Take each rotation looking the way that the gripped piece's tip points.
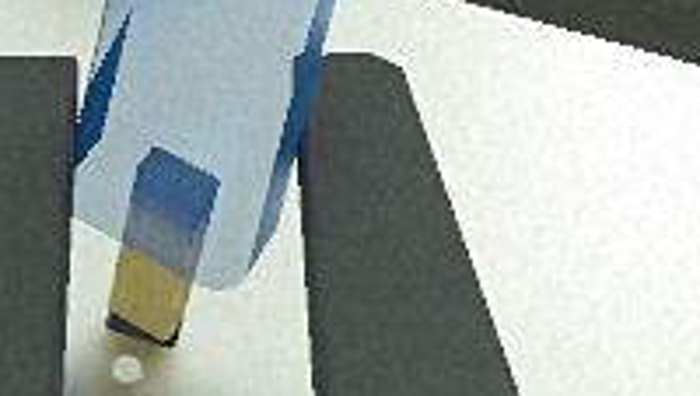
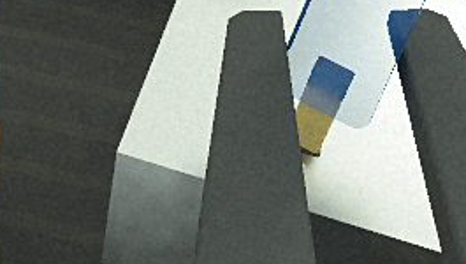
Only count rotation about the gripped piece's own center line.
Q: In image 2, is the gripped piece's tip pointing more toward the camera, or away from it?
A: away
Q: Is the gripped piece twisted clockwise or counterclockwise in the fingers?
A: clockwise
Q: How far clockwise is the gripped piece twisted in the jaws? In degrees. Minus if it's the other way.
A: 29
